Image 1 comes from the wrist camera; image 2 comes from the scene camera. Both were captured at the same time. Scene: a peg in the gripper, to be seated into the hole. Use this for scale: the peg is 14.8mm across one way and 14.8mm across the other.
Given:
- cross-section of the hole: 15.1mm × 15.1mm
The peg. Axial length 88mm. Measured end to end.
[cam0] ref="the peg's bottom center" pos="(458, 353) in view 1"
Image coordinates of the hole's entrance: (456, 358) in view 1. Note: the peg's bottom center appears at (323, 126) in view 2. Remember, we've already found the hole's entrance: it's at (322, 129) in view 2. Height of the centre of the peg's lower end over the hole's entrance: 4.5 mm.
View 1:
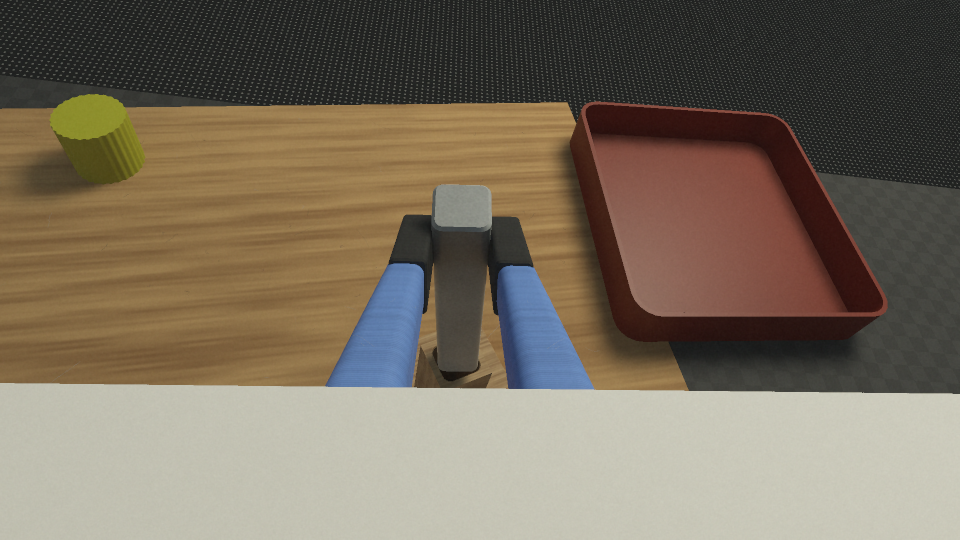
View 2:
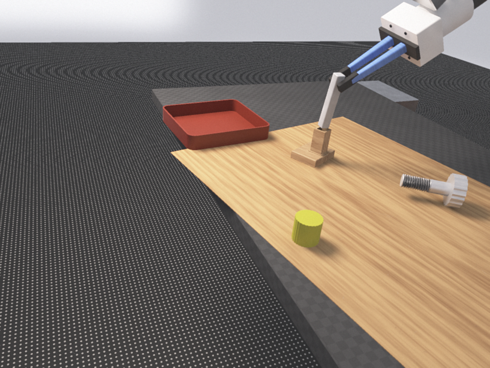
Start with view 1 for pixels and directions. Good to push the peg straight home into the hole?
Not yet. Tilt the peg's back end 5.7° right and 3.9° away from the camera, pivoting on its bottom. Roll it 25.7° counterclockwise, as seen from its back end. Then push it straight in.
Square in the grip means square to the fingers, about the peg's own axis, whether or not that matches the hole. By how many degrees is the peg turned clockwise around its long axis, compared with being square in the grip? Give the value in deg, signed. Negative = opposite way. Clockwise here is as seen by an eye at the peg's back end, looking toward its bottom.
0.0
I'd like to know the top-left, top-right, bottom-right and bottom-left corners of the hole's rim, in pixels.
(430, 348), (465, 336), (482, 369), (446, 383)
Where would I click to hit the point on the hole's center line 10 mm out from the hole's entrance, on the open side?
(459, 346)
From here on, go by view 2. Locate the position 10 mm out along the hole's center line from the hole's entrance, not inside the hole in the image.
(323, 123)
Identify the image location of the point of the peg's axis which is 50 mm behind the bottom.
(332, 97)
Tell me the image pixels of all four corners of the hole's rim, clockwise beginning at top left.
(316, 128), (321, 126), (329, 129), (324, 131)
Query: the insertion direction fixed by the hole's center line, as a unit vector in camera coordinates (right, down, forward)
[-0.08, 0.86, 0.51]
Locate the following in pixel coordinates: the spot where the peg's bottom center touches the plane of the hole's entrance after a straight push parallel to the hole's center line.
(322, 128)
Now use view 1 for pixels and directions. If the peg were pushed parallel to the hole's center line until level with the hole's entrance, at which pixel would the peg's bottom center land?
(456, 359)
